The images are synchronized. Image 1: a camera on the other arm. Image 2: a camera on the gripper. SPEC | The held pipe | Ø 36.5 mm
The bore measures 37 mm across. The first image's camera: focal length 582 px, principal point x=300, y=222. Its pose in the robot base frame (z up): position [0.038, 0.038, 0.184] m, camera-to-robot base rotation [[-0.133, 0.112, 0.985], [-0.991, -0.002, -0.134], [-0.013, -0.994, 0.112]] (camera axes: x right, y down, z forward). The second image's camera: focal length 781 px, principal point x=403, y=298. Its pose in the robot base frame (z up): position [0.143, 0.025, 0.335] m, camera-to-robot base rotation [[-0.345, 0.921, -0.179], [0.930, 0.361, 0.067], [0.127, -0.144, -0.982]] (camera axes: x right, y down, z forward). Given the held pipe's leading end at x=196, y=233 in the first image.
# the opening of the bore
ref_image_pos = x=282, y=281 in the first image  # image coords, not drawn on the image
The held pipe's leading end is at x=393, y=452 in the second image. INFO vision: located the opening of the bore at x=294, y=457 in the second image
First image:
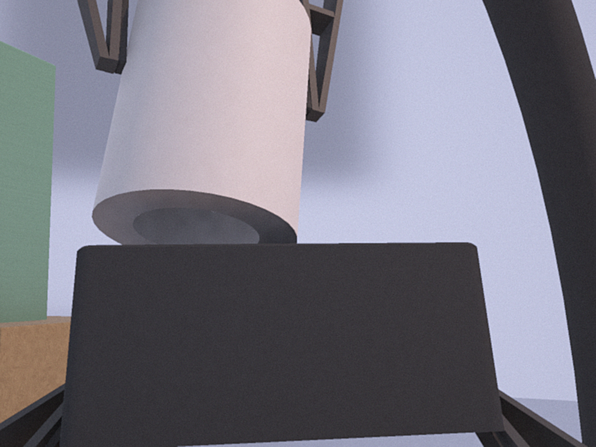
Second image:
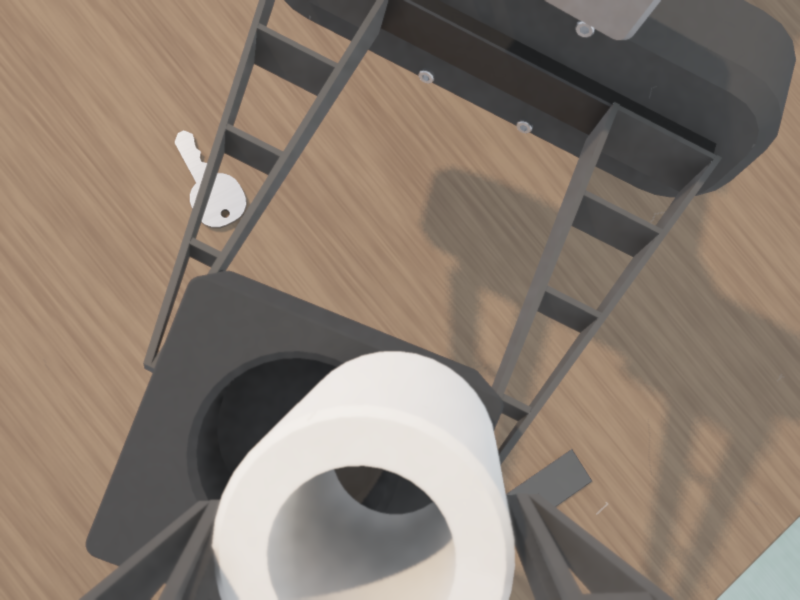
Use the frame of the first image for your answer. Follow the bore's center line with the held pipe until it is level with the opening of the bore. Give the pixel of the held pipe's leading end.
x=196, y=270

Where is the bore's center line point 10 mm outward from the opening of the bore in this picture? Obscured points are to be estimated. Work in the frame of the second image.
x=289, y=472

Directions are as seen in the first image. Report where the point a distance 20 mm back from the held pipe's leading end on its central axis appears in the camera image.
x=210, y=137

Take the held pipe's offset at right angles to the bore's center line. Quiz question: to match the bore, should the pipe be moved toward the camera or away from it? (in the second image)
Away from it

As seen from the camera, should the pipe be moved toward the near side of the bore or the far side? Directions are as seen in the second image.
far

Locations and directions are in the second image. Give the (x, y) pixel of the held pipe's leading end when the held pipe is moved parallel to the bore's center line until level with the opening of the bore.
x=392, y=443

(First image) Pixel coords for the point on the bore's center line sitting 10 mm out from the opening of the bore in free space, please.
x=280, y=232

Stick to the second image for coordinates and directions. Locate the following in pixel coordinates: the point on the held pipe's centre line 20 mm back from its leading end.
x=383, y=487

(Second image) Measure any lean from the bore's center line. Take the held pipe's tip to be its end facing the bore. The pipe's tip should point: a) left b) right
a

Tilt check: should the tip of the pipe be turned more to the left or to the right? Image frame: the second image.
left

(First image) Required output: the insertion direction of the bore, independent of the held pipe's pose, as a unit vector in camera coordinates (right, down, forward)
[0.04, 0.94, -0.33]

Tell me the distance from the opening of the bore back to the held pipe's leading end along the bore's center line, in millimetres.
6.9

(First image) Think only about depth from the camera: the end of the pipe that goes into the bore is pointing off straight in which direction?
Toward the camera
